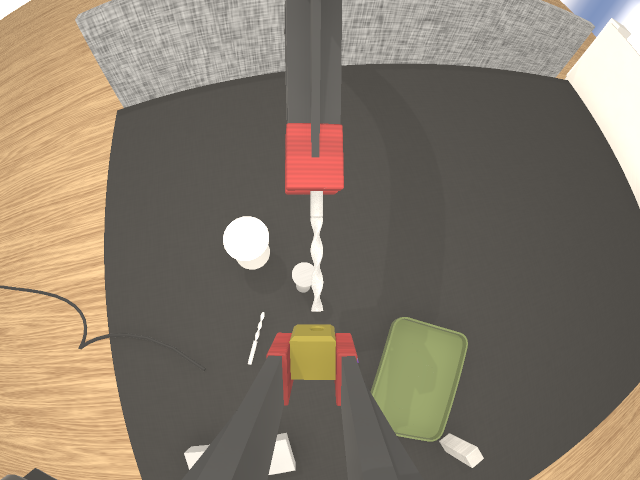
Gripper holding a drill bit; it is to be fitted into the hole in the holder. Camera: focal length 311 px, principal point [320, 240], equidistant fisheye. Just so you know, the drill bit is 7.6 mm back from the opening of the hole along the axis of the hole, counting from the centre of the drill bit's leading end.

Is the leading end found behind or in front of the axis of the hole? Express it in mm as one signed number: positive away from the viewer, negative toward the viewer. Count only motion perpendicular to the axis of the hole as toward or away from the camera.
+0.1
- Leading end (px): [317, 310]
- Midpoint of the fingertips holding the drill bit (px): [312, 191]
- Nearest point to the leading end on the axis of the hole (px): [317, 310]
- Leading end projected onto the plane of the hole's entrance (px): [317, 328]
